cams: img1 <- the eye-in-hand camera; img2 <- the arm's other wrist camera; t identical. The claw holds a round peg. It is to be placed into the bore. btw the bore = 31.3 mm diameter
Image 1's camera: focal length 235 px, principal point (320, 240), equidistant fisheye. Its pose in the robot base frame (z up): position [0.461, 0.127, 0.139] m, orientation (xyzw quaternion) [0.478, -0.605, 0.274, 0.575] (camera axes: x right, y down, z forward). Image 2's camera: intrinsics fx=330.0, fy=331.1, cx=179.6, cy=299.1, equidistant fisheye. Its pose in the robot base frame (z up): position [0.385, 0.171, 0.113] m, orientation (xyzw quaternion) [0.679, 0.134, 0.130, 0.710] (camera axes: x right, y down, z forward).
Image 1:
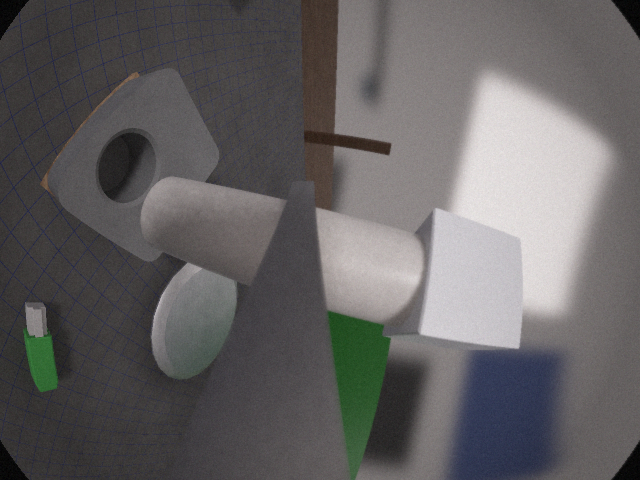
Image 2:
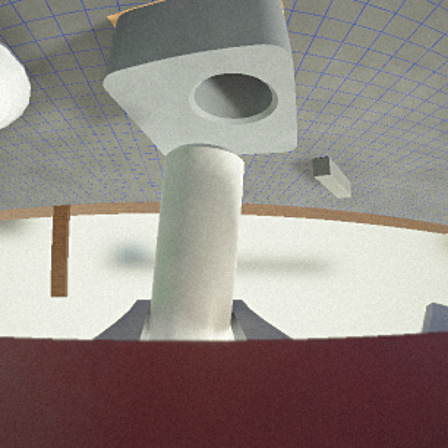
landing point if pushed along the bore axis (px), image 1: (129, 197)
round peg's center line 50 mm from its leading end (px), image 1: (290, 249)
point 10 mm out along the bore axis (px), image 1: (140, 171)
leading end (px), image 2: (205, 156)
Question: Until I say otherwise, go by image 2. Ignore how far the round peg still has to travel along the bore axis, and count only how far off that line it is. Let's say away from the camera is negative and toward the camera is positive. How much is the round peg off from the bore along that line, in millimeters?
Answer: +7 mm
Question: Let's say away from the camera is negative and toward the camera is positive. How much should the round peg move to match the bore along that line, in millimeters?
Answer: -7 mm
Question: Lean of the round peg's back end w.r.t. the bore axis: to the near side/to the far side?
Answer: far side
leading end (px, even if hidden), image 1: (164, 212)
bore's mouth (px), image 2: (233, 101)
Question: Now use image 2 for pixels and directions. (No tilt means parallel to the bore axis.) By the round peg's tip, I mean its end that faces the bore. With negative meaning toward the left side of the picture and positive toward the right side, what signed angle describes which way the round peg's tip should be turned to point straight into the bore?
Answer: -4°
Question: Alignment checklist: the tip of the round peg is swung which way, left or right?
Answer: right
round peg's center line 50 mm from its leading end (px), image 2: (191, 302)
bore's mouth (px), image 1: (130, 168)
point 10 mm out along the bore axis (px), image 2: (234, 121)
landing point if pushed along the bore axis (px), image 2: (206, 90)
